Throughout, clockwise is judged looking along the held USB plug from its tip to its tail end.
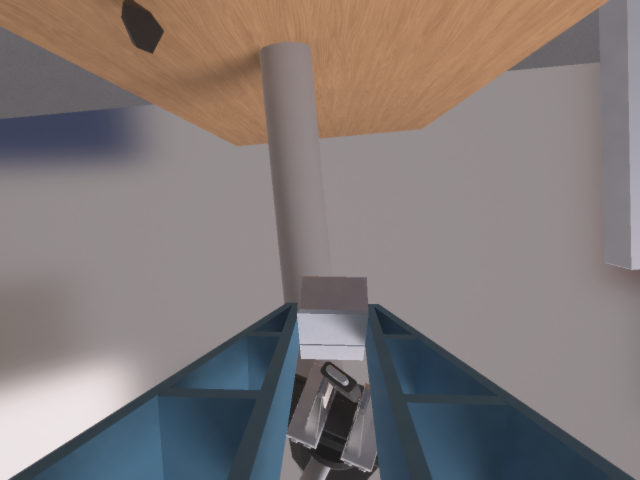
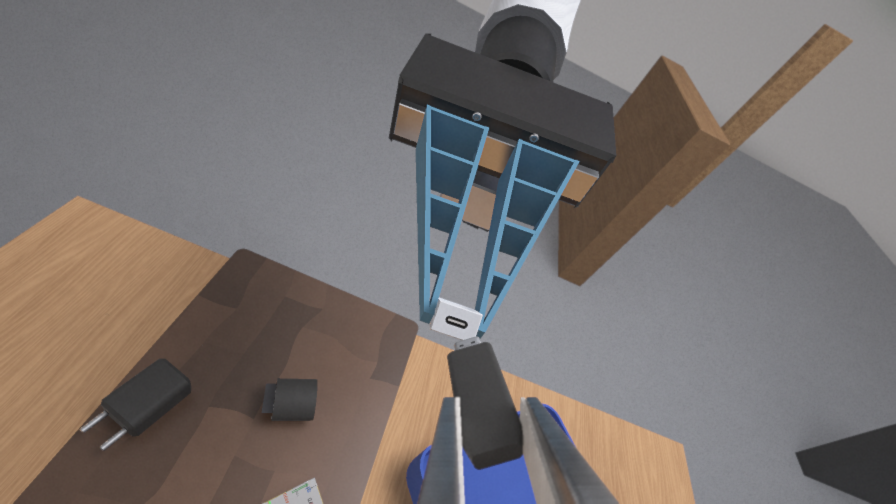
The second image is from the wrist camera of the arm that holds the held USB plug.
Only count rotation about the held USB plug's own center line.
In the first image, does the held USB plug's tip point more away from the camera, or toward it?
toward
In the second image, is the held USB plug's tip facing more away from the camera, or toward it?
away
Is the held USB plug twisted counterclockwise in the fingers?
no
